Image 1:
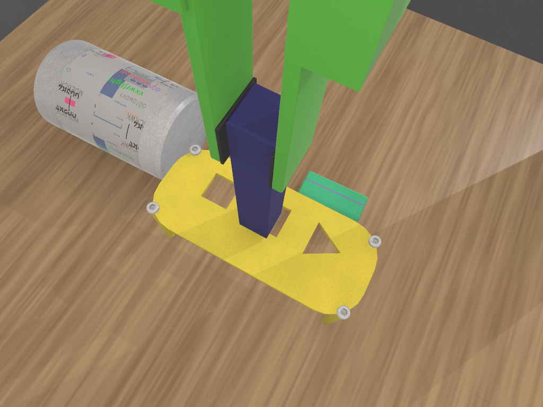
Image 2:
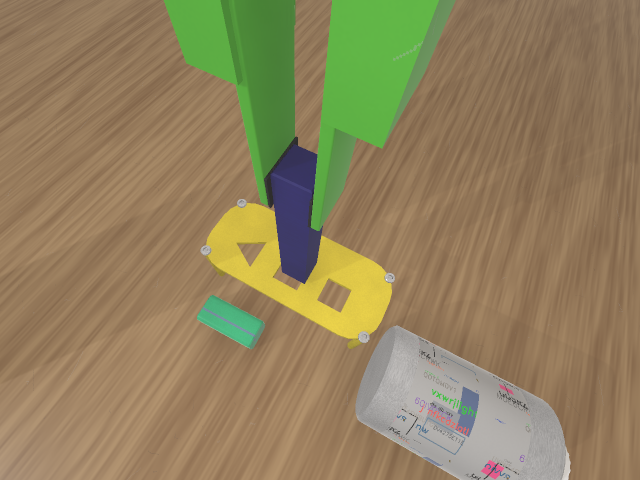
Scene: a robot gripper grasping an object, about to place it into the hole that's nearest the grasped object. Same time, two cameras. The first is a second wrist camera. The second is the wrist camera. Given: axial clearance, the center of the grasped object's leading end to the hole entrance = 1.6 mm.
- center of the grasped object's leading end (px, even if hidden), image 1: (260, 218)
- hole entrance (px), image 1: (269, 216)
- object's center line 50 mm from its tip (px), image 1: (262, 177)
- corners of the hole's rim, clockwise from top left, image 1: (263, 195), (291, 210), (276, 237), (247, 222)
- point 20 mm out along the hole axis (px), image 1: (271, 201)
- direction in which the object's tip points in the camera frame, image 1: [-0.04, 0.36, 0.93]
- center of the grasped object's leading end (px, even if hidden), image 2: (299, 267)
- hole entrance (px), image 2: (291, 272)
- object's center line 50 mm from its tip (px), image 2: (300, 227)
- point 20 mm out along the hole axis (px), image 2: (291, 260)
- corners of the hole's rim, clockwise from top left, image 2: (286, 254), (310, 267), (296, 290), (272, 277)
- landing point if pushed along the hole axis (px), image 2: (299, 268)
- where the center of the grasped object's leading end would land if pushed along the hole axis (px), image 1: (260, 219)
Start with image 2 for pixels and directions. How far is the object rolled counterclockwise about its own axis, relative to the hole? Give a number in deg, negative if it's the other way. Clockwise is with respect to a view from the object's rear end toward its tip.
0
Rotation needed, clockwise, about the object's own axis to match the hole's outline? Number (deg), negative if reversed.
0
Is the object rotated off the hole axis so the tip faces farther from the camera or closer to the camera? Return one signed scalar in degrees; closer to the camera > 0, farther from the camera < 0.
2
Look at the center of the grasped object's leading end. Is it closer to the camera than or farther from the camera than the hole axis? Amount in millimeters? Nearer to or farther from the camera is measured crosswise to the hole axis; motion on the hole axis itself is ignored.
farther, 2.1 mm
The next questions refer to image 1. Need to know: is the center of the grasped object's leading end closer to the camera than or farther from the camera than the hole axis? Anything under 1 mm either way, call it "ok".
closer
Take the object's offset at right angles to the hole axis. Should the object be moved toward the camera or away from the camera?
away from the camera
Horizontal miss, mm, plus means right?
-4.7 mm
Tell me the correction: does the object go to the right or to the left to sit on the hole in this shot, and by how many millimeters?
To the right, 4.7 millimeters
